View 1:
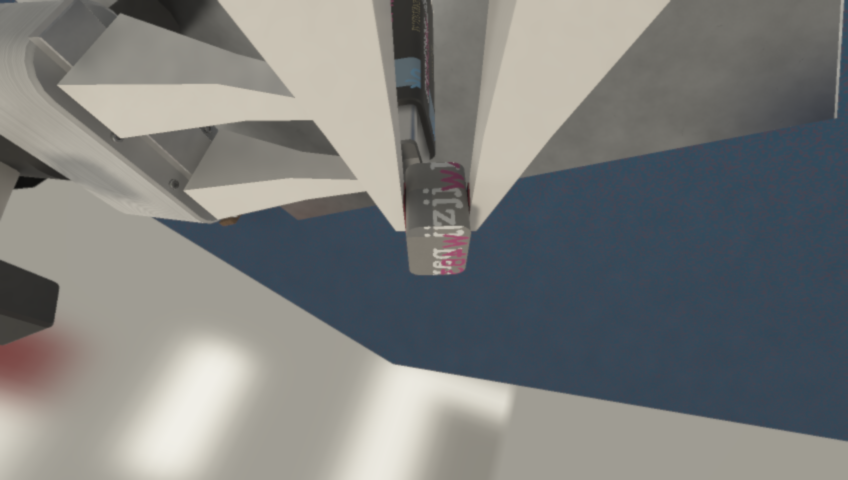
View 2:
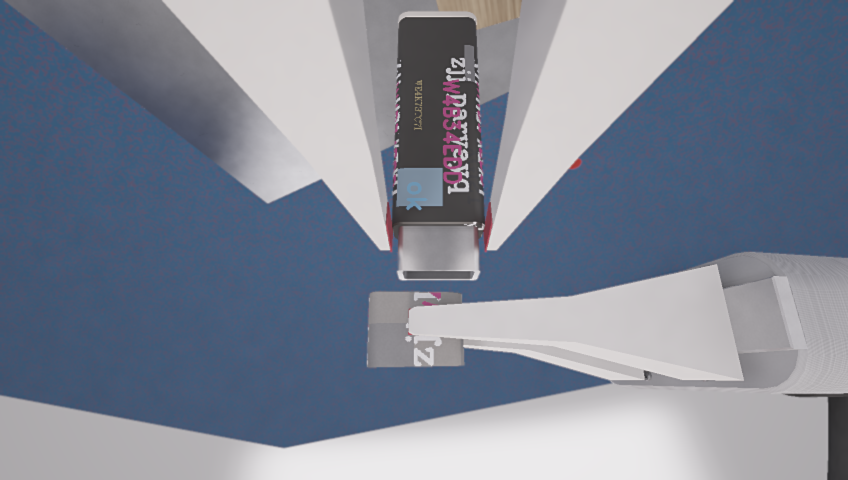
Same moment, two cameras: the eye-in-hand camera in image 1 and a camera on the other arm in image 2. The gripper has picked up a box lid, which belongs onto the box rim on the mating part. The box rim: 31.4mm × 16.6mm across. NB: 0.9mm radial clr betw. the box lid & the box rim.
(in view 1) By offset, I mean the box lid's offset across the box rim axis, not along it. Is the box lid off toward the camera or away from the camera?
away from the camera
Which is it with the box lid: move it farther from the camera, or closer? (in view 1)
Move it closer to the camera, 7.3 mm.
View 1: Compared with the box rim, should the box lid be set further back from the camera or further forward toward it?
Further forward
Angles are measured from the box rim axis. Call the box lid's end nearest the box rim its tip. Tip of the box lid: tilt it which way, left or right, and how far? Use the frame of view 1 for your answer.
2° to the right
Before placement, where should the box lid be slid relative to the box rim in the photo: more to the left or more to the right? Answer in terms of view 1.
It should be slid more to the left.
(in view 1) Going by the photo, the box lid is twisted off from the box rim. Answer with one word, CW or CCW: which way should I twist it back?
CCW
